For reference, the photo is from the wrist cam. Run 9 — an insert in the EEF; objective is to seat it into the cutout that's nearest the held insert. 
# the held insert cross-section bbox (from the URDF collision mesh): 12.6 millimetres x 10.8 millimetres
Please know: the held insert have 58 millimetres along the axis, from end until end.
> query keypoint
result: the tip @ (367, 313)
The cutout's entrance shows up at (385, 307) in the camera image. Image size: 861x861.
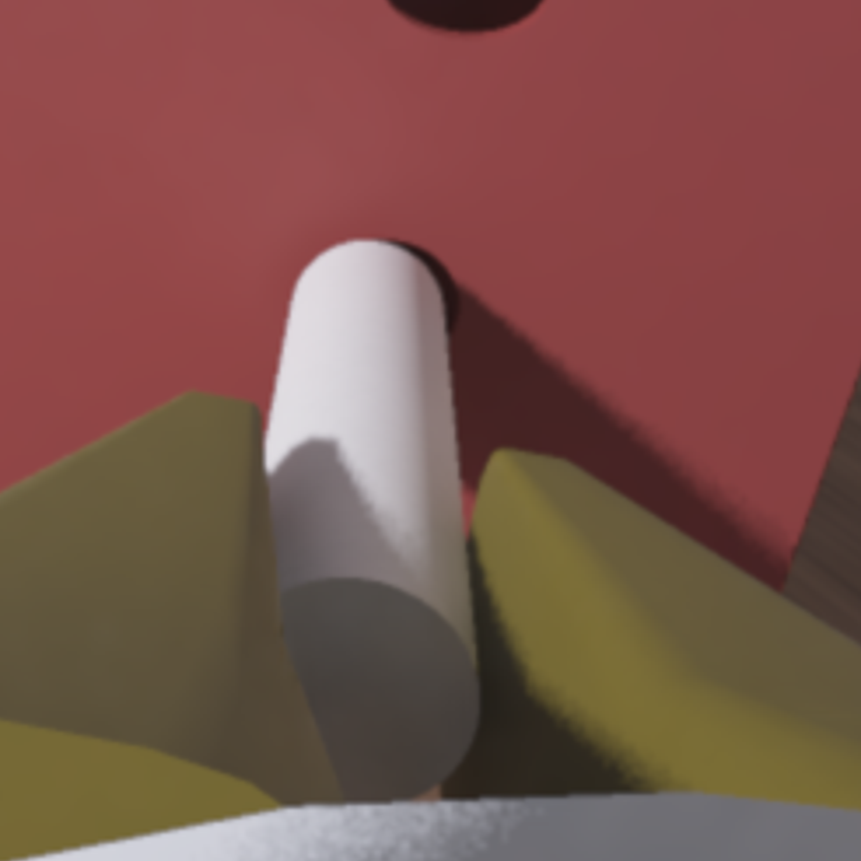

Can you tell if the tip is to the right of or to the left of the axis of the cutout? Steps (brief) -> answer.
Tip at (367, 313), cutout at (385, 307)
Gap along the axis ≈ 4.2 mm
Pushed straight in, it lands at (365, 289)
Its miss has a component of 18.3 px left
Scale that way ≈ 13.52 px/mm
Offset = 18.3 / 13.52 = 1.4 mm
Answer: left

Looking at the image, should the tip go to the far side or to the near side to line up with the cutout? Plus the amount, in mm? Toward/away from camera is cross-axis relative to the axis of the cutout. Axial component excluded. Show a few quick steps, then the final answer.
Tip at (367, 313), cutout at (385, 307)
Gap along the axis ≈ 4.2 mm
Pushed straight in, it lands at (365, 289)
Its miss has a component of 19.8 px to the near side
Scale that way ≈ 12.11 px/mm
Offset = 19.8 / 12.11 = 1.6 mm
Answer: 1.6 mm to the far side

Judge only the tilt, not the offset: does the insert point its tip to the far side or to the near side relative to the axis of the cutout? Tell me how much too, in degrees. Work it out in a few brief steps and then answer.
If it were straight, the insert would be seen about 26° from end-on
It's seen about 16° from end-on
Its back end leans 26 - 16 = 10° to the near side, so its tip points to the far side
Answer: 10° to the far side
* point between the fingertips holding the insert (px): (346, 557)
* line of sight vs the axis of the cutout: 26°
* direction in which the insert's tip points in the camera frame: [0.15, -0.22, 0.96]
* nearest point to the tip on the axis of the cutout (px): (387, 332)
